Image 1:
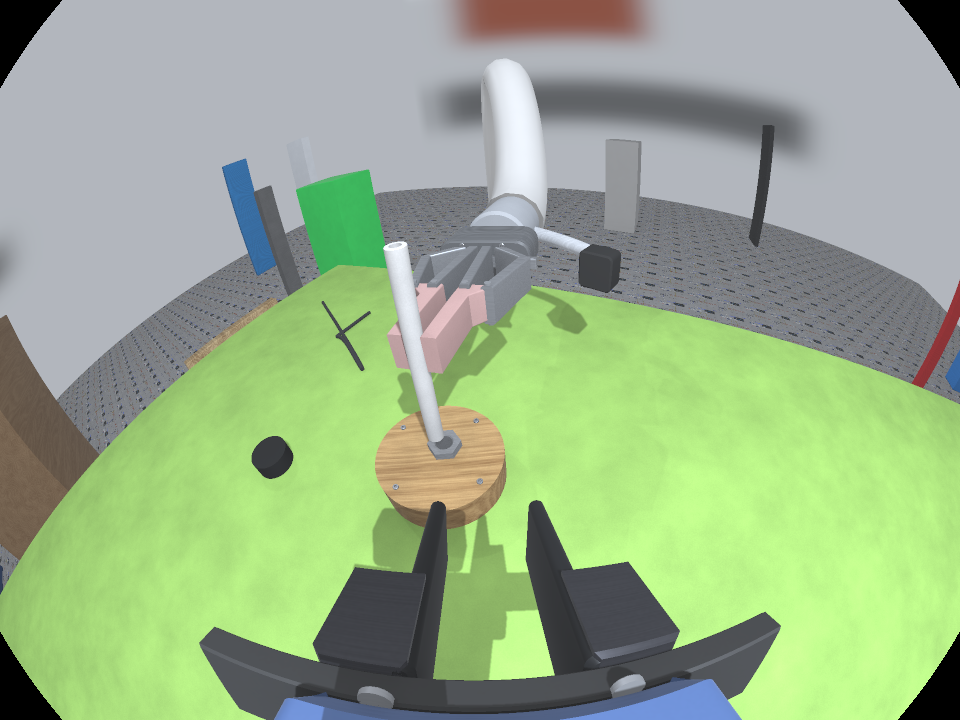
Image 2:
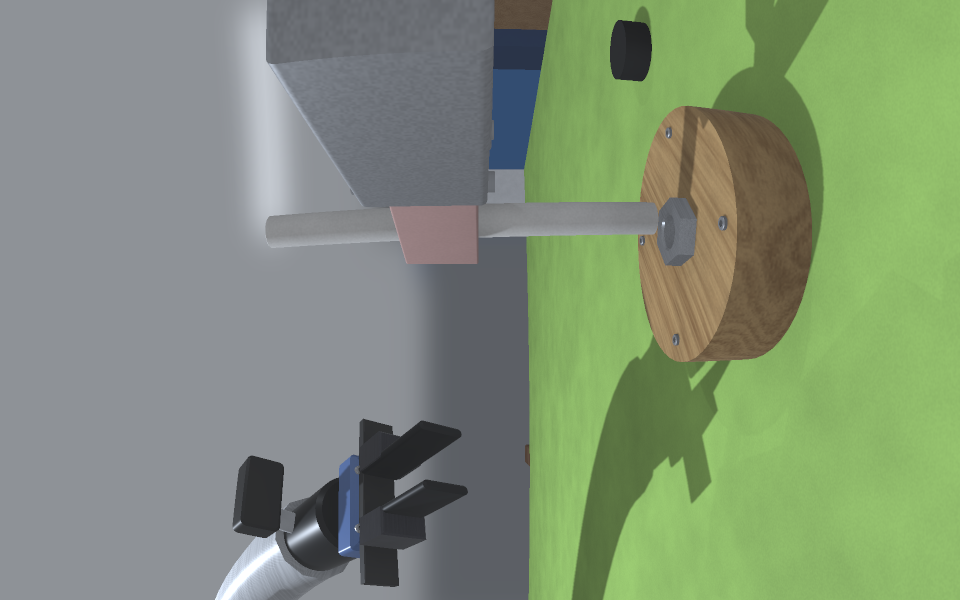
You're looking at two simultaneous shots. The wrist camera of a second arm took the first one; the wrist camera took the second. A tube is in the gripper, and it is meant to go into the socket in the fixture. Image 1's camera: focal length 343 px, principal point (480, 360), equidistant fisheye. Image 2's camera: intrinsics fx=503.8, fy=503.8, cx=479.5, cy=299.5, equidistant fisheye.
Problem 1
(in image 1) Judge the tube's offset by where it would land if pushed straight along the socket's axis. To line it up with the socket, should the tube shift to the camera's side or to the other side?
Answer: the camera's side
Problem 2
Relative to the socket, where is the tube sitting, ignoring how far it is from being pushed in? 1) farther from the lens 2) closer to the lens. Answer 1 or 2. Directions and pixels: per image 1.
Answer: 1
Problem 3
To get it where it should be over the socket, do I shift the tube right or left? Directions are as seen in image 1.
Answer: right
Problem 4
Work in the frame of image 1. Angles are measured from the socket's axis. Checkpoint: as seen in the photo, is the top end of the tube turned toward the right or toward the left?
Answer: right
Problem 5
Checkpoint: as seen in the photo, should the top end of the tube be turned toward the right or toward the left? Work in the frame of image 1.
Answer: left
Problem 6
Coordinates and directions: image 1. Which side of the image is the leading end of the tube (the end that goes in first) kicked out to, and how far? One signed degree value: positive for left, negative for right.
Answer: 2°
